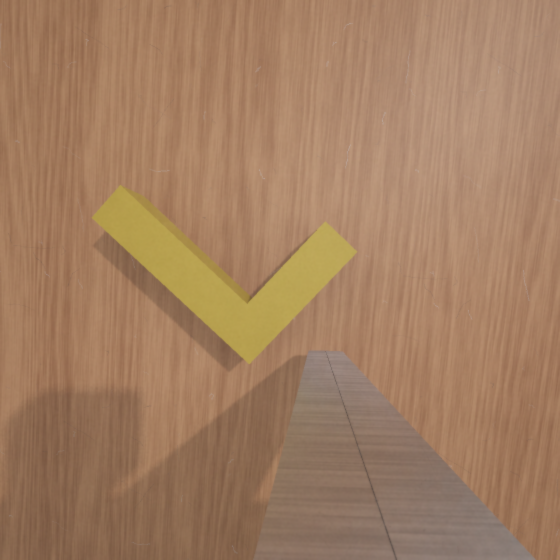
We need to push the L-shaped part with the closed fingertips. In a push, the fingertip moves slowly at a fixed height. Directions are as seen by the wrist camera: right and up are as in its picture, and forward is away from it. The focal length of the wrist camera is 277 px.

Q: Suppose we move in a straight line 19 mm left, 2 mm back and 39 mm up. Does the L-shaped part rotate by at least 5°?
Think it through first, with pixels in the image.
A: The push goes from [324, 354] to [280, 261].
In the image, it goes mostly up.
The center of mass is at [230, 275].
The push's line passes right of the center of mass.
Pushing up, right of the center of mass, turns it counterclockwise.
Answer: Yes

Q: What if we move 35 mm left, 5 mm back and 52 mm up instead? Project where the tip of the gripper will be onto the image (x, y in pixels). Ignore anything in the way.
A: [239, 227]
